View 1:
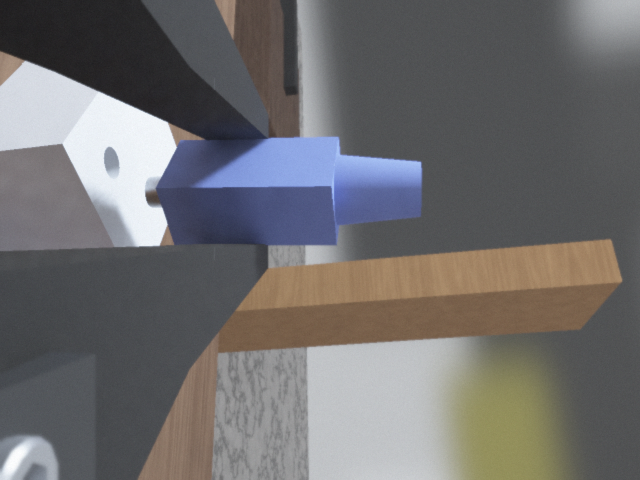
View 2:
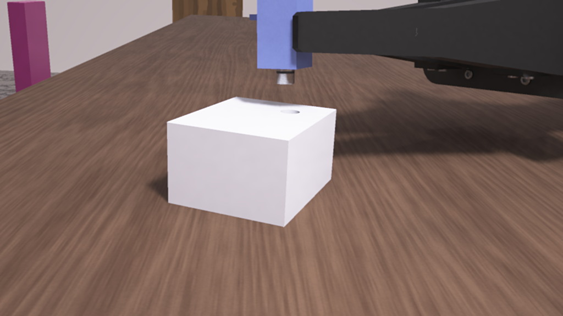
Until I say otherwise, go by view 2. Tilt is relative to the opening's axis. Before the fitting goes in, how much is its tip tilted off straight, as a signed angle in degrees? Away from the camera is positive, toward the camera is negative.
-4°
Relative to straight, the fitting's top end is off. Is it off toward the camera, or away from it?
away
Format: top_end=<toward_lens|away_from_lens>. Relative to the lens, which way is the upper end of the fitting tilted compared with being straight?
top_end=away_from_lens
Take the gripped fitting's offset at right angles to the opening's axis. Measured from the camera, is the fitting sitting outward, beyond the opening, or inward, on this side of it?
Outward
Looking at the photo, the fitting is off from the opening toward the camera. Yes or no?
No
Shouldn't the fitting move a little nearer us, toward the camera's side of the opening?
Yes
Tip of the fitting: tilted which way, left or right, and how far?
2° to the right
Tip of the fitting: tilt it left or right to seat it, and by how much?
Left by 2°
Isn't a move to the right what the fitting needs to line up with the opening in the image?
Yes
